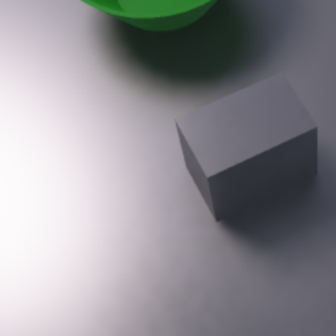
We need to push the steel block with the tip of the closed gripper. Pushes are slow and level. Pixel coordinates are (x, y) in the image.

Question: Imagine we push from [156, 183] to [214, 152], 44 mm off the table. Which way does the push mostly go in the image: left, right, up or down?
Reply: right

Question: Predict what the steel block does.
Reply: It slides along with almost no turn.
